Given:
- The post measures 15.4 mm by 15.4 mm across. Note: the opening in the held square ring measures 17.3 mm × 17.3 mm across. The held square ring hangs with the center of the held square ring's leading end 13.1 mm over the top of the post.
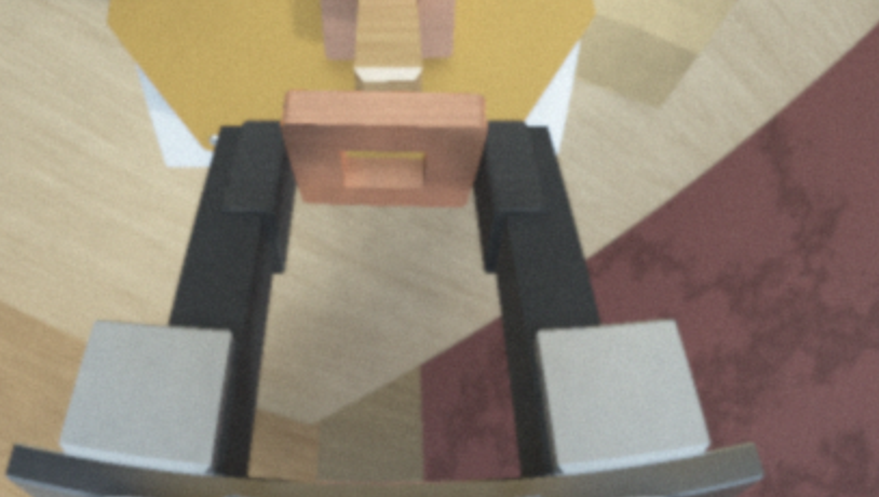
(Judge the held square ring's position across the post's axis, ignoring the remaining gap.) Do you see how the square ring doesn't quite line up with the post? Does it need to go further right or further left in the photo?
It needs to go further right.
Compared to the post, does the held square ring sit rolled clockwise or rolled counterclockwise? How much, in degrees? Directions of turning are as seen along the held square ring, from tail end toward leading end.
clockwise, 1 deg
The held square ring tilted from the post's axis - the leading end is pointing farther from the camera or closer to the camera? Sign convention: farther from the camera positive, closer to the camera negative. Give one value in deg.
-20
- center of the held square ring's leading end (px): [385, 139]
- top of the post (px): [389, 100]
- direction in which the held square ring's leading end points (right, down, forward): [0.03, -0.85, 0.53]
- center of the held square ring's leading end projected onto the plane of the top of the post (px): [385, 101]
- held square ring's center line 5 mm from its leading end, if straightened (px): [385, 155]
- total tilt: 20 deg
